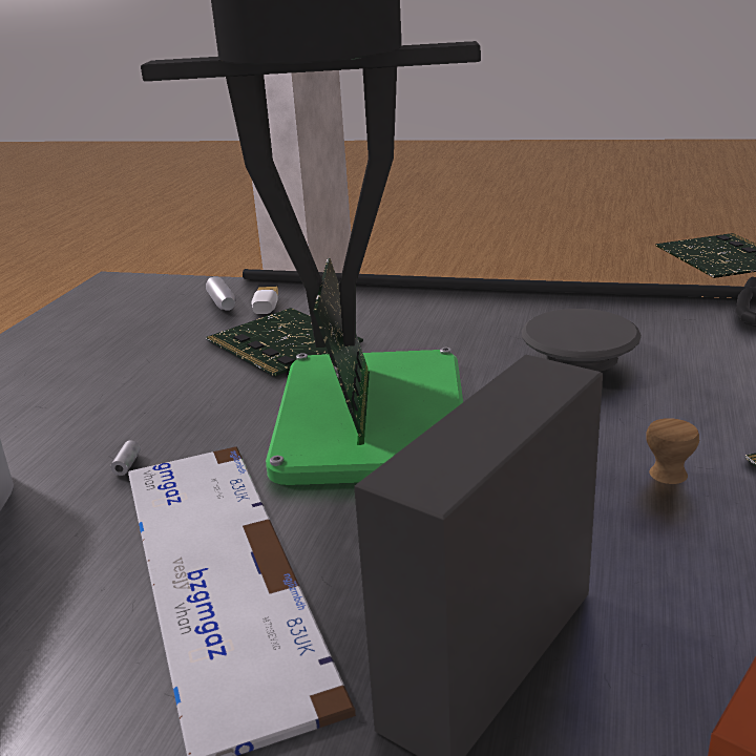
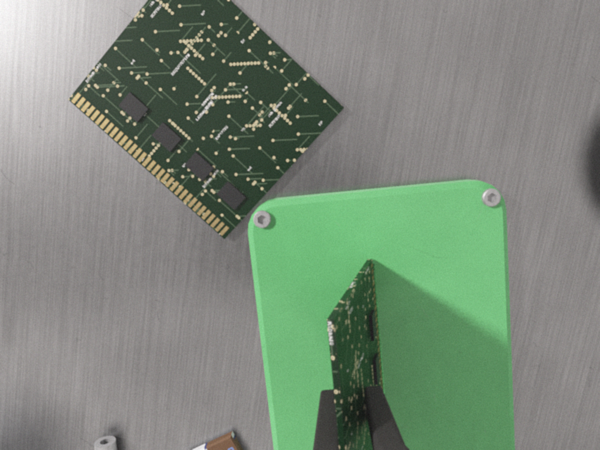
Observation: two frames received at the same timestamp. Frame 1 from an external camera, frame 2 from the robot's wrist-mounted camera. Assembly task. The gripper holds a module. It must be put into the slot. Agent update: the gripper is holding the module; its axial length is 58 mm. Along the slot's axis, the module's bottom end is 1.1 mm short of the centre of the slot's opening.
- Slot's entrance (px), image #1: x=363, y=405
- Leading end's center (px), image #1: x=364, y=400
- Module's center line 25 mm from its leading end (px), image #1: x=346, y=351
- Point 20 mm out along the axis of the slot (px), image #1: x=360, y=365
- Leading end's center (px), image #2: x=378, y=358
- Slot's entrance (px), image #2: x=378, y=363
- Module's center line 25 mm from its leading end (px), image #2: x=366, y=394
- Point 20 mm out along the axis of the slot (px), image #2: x=385, y=393
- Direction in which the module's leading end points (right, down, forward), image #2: [0.28, -0.16, 0.95]
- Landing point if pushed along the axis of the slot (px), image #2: x=377, y=356
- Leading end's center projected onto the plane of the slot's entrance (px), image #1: x=364, y=402
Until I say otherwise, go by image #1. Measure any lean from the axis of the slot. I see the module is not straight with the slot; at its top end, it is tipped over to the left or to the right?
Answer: It is tipped to the left.
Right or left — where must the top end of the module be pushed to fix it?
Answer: It must be pushed to the right.
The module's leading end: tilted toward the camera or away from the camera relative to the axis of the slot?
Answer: Toward
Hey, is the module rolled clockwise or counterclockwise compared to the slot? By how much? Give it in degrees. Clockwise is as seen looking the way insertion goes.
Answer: 0°
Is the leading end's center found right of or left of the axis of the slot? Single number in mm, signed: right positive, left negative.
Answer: 0
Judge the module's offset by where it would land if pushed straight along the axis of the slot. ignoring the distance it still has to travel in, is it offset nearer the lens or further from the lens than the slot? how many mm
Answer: further from the lens, 2 mm
